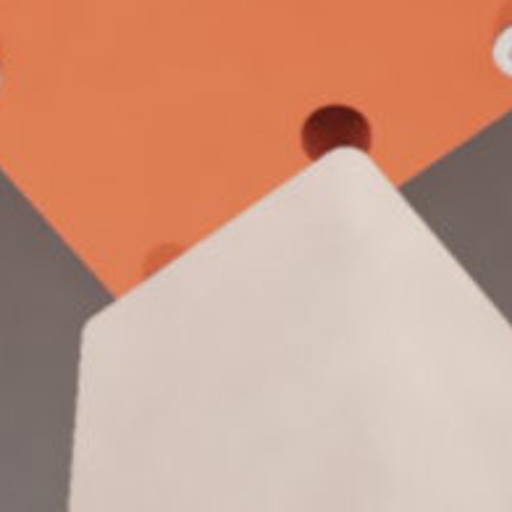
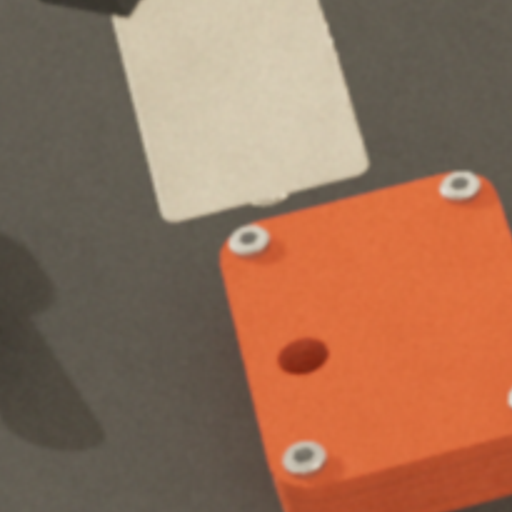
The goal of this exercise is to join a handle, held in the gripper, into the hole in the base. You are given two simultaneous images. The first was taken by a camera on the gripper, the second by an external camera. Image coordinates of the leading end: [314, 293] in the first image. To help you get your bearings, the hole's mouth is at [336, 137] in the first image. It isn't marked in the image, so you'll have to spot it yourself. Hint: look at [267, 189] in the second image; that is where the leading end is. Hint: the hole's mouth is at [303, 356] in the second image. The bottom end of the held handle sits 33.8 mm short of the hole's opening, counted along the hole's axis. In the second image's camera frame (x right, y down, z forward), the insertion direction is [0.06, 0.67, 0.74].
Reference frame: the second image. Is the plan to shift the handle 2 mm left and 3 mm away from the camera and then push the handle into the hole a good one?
Not yet. That move goes the wrong way. Move the handle 2 mm left and 3 mm toward the camera. Then push it straight in.
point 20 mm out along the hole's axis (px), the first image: [345, 220]
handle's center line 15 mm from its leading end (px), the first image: [320, 386]
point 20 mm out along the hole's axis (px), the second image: [277, 268]
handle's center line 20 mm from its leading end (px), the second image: [239, 91]
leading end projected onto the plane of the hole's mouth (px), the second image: [311, 340]
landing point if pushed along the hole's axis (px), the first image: [305, 139]
